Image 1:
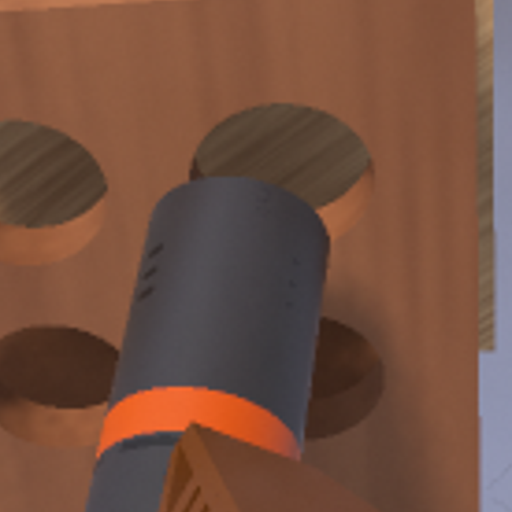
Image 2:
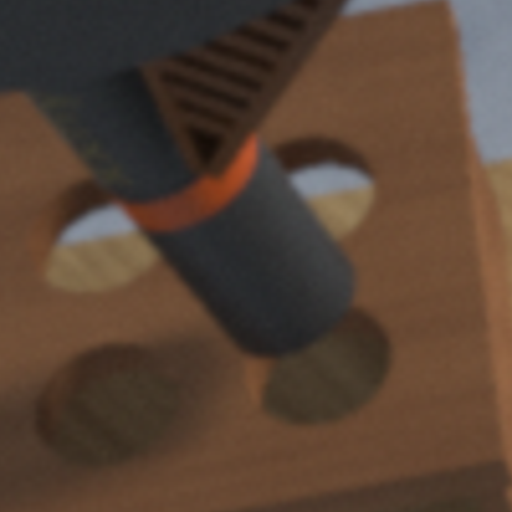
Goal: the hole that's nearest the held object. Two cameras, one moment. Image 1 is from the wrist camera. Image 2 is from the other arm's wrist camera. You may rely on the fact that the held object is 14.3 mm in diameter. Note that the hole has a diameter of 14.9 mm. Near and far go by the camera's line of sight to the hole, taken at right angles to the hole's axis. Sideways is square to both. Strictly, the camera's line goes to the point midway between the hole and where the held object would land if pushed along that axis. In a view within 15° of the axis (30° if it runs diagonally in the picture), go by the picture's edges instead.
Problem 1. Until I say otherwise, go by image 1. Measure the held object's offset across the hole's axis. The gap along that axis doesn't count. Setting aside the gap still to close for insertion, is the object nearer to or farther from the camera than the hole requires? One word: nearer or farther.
farther

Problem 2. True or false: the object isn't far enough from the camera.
False

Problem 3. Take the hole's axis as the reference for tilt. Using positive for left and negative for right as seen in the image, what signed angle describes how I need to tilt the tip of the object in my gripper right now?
6°

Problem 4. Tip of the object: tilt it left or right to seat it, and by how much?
Left by 6°

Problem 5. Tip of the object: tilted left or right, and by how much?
Right by 6°

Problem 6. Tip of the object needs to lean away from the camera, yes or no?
Yes

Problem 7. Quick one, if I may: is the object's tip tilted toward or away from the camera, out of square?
Toward

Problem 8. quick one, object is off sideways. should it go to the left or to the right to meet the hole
to the right

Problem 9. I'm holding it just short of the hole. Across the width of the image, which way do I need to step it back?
To the right.

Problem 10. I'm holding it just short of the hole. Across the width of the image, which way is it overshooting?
To the left.
